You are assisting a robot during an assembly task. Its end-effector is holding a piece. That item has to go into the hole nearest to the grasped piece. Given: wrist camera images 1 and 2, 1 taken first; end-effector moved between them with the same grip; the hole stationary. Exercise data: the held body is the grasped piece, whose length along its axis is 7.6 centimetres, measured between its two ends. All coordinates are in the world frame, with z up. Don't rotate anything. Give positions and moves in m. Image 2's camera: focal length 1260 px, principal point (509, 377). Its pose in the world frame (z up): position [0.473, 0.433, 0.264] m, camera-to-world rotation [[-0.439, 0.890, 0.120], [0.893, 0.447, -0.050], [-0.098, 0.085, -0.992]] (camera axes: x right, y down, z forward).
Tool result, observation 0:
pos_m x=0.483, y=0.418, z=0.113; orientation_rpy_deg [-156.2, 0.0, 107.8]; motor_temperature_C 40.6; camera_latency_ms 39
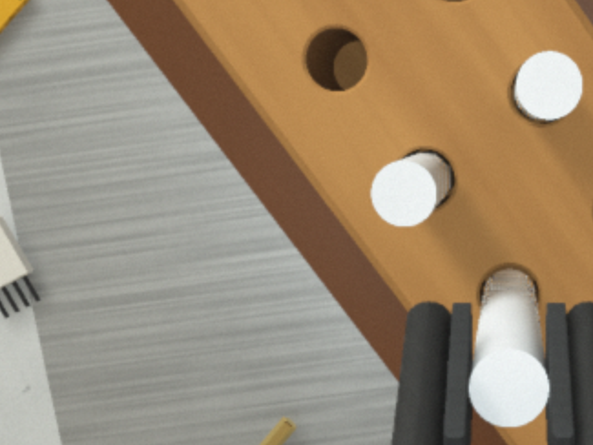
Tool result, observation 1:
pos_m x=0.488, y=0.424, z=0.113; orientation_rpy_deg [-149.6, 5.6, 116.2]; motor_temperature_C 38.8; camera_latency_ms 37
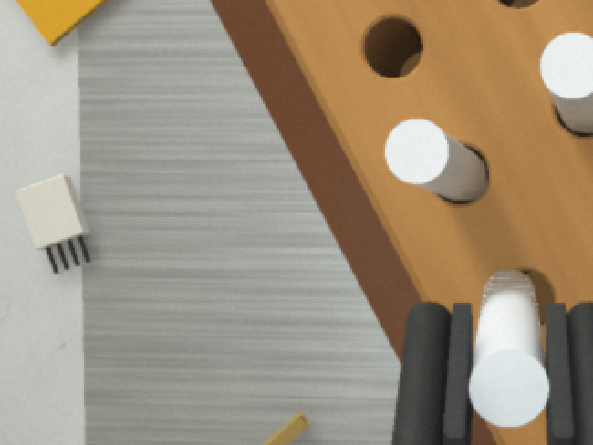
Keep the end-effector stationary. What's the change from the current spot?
x=0.000, y=0.000, z=0.000

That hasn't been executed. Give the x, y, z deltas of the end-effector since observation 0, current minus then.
x=0.005, y=0.006, z=0.000
